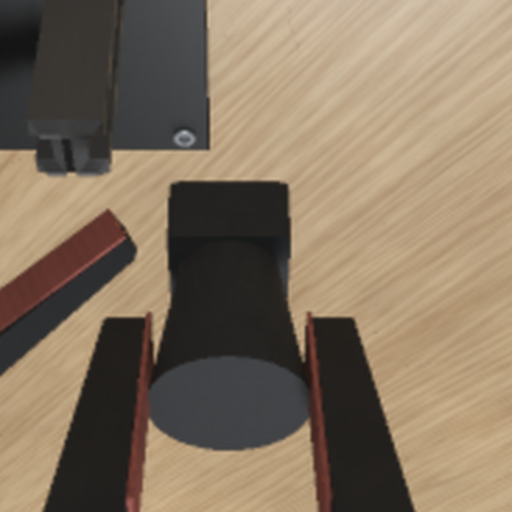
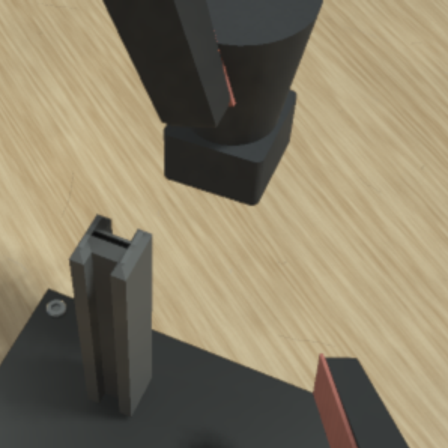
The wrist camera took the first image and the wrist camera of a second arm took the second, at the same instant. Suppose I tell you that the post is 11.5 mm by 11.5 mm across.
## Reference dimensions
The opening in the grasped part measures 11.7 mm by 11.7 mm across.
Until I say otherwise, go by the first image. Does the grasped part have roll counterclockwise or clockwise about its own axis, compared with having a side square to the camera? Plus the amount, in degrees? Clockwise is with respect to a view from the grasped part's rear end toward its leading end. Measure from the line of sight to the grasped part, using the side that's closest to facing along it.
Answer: 0.0°

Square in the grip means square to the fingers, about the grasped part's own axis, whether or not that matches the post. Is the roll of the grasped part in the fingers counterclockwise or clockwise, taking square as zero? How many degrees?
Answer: 0.0°

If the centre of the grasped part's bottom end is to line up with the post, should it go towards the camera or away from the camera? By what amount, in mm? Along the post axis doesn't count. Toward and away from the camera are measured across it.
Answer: 10.0 mm towards

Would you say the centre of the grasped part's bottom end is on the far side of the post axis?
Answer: Yes

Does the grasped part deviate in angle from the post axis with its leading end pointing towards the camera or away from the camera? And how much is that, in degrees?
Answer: 2.0° away
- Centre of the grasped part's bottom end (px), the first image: (228, 220)
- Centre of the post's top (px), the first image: (68, 156)
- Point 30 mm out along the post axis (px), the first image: (49, 316)
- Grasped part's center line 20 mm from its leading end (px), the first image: (228, 319)
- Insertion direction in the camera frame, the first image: [0.00, -0.82, 0.58]
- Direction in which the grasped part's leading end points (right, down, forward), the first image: [0.00, -0.80, 0.61]
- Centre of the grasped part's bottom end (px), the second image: (227, 158)
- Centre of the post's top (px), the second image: (110, 239)
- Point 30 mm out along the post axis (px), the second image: (103, 116)
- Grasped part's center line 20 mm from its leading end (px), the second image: (233, 73)
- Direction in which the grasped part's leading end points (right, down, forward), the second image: [0.06, 0.51, 0.86]
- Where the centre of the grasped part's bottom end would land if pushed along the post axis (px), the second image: (226, 167)
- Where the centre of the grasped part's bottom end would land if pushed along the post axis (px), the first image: (228, 209)

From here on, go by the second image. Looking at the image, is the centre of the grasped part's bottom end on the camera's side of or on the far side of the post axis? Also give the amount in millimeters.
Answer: 17.8 mm to the far side

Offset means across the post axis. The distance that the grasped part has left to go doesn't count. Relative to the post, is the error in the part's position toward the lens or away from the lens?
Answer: Away from the lens
